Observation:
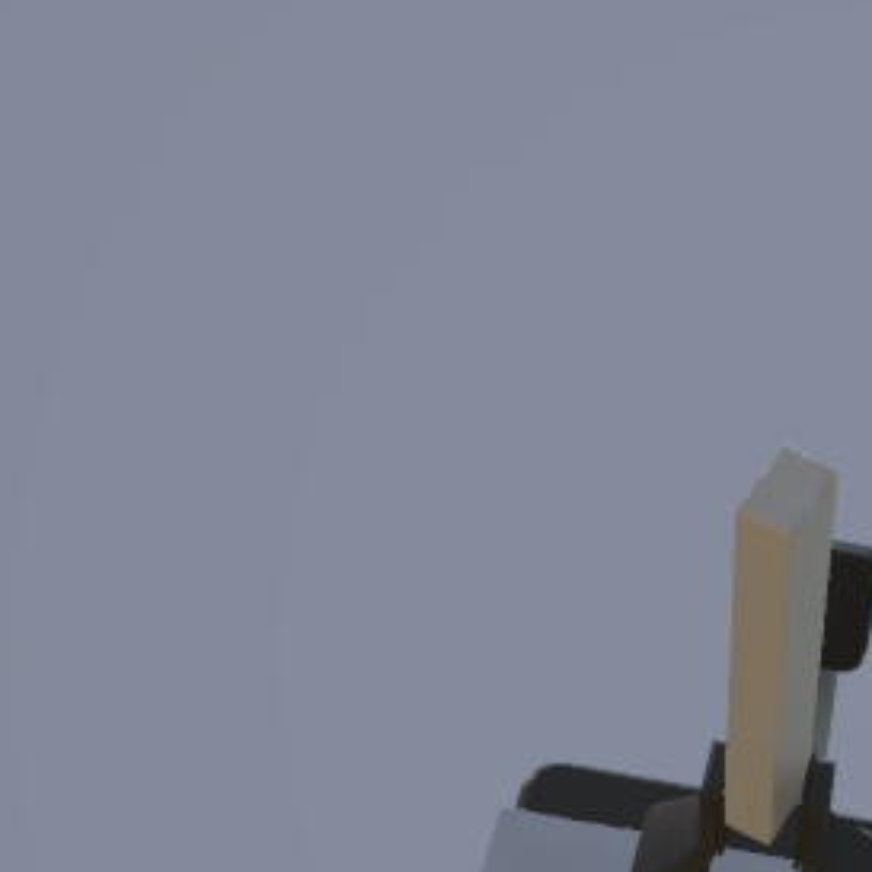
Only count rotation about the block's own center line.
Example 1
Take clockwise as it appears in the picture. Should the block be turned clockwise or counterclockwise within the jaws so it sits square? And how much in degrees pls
19° counterclockwise

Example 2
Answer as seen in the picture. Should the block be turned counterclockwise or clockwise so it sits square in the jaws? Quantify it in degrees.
19° counterclockwise

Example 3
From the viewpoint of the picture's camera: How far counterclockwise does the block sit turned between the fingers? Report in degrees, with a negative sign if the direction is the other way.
-19

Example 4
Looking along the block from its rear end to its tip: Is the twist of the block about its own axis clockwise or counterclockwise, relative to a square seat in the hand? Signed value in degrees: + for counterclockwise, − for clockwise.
19
